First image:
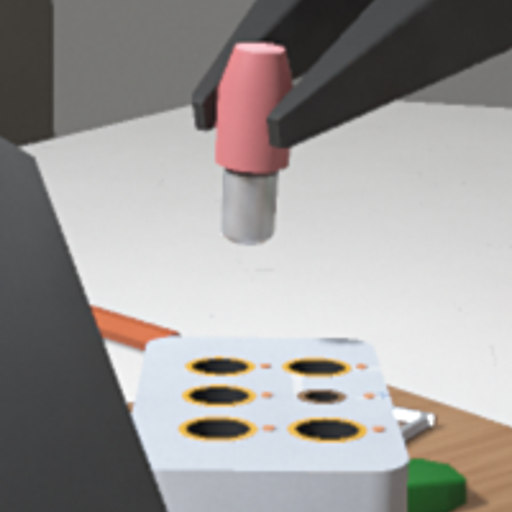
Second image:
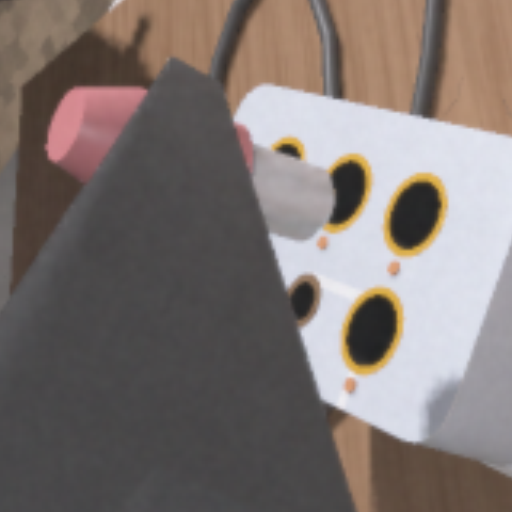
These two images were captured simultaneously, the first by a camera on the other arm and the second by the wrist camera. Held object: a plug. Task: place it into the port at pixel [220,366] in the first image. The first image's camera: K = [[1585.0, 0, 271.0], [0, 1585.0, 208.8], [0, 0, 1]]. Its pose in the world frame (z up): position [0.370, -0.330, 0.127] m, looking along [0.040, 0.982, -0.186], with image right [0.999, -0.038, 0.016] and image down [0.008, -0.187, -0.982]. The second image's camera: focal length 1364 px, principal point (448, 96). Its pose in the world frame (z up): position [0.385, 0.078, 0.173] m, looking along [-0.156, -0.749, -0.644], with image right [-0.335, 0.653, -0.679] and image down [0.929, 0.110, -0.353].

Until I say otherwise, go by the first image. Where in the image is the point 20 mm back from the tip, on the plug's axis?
(254, 128)

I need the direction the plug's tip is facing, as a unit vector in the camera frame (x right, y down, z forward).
[-0.07, 0.96, 0.28]

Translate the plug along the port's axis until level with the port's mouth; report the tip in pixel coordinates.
(245, 355)

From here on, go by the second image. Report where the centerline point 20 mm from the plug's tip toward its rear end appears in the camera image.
(177, 161)

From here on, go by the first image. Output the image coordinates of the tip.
(246, 239)

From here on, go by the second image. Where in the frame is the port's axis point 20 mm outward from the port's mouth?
(306, 168)

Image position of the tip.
(318, 207)

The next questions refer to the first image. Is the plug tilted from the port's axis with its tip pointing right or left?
left

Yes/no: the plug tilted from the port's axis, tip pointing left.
yes

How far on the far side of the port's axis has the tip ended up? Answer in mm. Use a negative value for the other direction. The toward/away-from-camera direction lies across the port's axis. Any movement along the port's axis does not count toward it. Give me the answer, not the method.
6.8

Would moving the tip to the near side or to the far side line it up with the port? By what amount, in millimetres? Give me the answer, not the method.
6.8 mm to the near side

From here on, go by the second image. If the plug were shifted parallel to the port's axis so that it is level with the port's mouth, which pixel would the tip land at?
(435, 254)

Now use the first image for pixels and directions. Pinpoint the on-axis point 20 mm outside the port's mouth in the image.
(221, 254)

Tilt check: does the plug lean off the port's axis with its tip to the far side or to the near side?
far side

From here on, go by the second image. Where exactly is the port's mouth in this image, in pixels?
(414, 214)
